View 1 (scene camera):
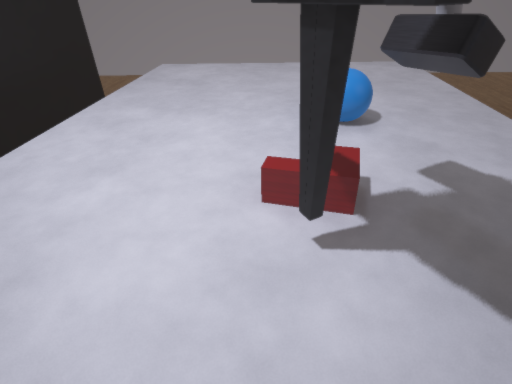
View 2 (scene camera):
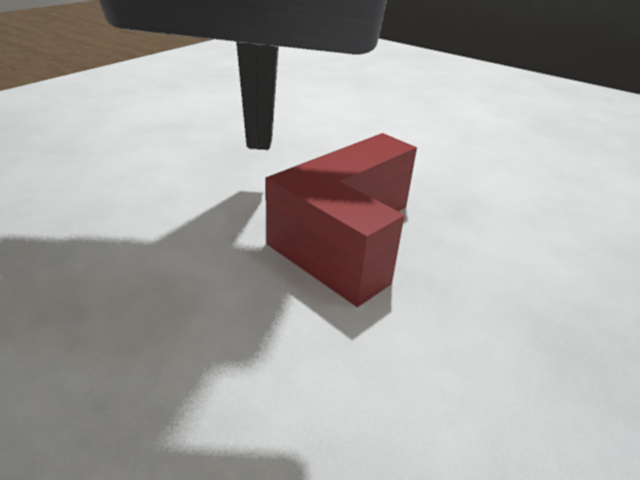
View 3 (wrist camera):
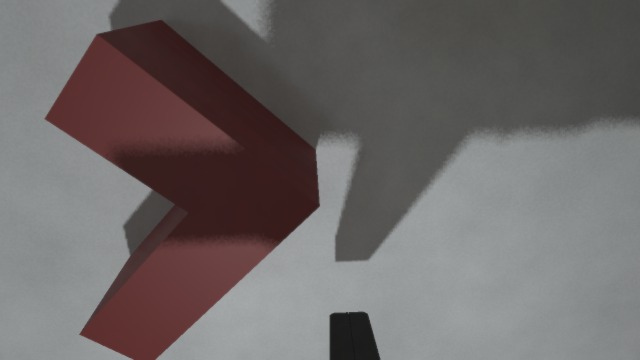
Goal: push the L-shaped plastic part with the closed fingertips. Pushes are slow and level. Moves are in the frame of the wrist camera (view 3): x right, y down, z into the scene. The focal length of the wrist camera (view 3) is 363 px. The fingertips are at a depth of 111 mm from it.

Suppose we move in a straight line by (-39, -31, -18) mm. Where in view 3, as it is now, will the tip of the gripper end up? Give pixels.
(201, 227)

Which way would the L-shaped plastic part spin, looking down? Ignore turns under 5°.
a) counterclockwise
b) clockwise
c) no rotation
c
